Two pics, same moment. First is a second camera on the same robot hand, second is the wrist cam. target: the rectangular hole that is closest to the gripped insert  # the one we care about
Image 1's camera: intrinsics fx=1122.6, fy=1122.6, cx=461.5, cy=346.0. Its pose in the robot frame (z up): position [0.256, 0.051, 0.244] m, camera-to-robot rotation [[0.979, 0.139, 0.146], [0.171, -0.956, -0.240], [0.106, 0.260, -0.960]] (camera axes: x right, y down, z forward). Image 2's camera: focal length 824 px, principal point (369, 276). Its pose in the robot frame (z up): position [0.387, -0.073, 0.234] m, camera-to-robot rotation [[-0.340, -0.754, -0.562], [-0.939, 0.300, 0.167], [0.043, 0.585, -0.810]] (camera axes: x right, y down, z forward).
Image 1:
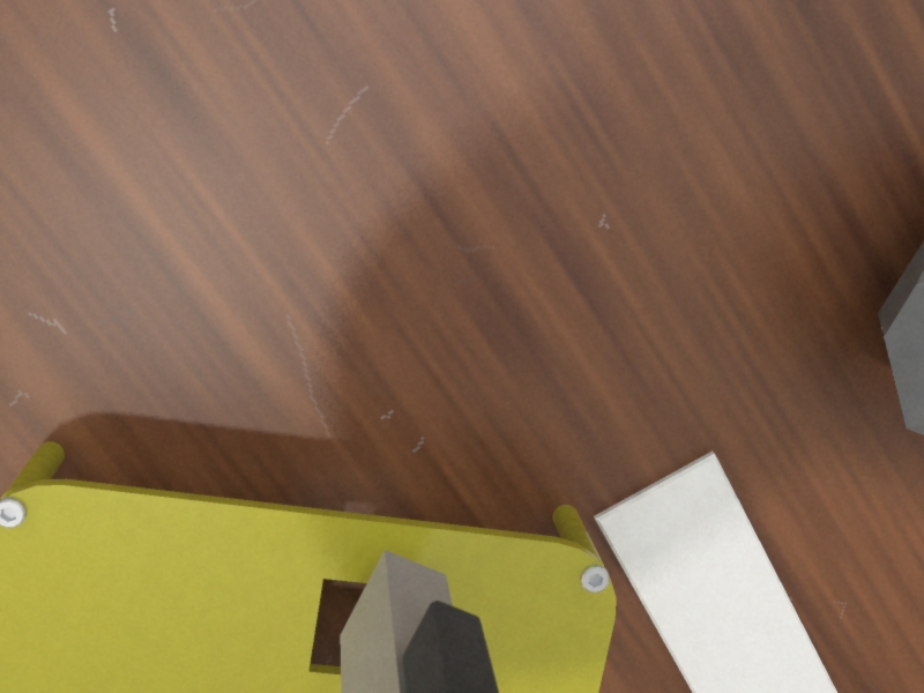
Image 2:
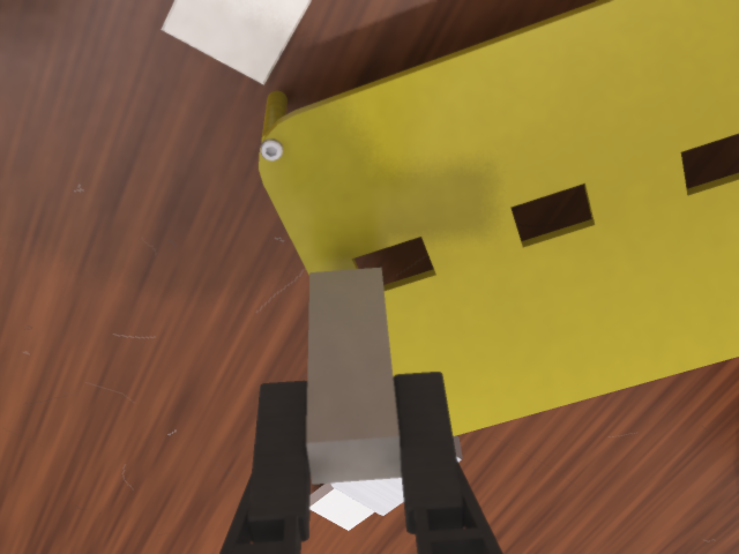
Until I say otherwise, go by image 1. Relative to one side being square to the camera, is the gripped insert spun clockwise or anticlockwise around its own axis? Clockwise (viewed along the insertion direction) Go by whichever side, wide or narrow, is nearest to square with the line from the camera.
Clockwise
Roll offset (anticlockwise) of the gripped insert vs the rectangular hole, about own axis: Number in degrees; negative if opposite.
-16.8
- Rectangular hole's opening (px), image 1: (351, 629)
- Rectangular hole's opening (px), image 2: (394, 267)
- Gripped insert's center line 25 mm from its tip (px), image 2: (350, 359)
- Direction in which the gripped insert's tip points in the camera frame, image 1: [-0.11, -0.27, 0.96]
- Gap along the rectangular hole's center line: 10 mm
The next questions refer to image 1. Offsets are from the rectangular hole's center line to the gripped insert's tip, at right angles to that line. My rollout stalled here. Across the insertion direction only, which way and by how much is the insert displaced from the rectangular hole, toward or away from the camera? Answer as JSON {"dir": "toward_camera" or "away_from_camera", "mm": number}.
{"dir": "toward_camera", "mm": 9}
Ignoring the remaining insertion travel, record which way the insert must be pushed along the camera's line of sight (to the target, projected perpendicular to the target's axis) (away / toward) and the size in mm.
Away, 9 mm
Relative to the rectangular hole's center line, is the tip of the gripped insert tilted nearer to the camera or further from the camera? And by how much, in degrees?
0.5° nearer
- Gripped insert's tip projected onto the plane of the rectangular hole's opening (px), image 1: (390, 576)
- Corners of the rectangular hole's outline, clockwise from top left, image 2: (351, 258), (421, 236), (436, 274), (368, 296)
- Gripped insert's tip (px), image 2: (347, 289)
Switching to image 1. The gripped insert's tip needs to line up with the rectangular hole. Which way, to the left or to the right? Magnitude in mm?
7 mm left
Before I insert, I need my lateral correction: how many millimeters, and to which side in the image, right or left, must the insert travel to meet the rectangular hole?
7 mm, left
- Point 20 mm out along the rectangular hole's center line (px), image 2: (400, 317)
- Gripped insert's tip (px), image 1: (393, 605)
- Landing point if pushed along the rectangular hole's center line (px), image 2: (346, 264)
